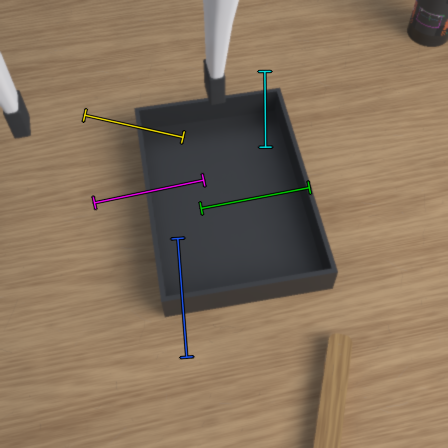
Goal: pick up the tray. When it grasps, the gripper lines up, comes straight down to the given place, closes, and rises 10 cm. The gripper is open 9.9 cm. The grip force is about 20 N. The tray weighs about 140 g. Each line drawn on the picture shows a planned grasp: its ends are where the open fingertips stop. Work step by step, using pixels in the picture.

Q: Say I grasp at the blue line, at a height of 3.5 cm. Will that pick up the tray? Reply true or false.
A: Open fingertips: [177, 238] and [186, 357]
Way in: clear.
Between the pads: nothing. They close 0.5 cm short of it.
Answer: false
